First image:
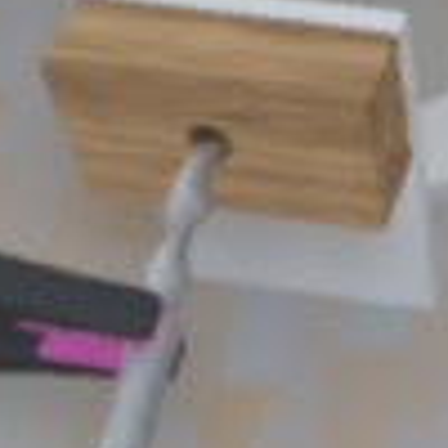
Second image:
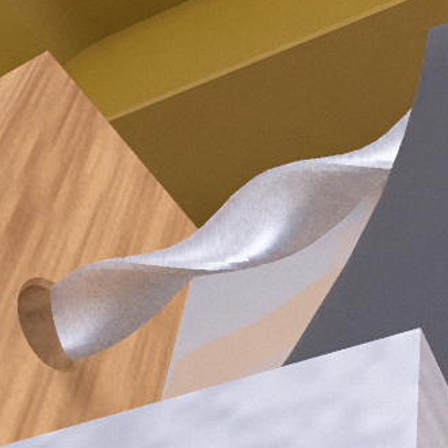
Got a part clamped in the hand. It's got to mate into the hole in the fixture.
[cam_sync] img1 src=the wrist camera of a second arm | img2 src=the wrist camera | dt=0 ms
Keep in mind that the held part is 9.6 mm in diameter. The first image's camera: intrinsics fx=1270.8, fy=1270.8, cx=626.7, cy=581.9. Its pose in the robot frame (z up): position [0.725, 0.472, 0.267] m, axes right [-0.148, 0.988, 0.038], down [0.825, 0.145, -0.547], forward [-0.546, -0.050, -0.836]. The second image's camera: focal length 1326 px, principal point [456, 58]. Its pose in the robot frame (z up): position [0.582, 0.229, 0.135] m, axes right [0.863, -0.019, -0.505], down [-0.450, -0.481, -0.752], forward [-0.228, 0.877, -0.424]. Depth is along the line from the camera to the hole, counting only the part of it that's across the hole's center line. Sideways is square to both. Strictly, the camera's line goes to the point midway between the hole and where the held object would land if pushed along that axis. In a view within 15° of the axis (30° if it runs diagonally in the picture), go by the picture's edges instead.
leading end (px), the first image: [205, 150]
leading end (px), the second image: [63, 322]
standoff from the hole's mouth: 2 mm
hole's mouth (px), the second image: [52, 324]
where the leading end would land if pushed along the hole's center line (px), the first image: [207, 146]
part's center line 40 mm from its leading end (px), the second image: [376, 163]
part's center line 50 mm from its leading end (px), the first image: [159, 316]
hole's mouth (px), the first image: [210, 146]
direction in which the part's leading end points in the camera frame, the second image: [-0.88, 0.46, 0.09]
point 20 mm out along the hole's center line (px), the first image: [181, 203]
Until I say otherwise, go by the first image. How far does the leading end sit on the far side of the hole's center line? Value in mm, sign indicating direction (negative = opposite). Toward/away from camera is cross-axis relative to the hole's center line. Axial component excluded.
0
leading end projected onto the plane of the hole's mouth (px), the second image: [51, 328]
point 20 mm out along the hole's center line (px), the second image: [197, 250]
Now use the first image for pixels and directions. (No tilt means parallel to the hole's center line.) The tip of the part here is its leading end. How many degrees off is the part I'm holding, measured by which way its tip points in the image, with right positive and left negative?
-8°
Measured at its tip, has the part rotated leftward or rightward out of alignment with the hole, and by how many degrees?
Leftward, 8°
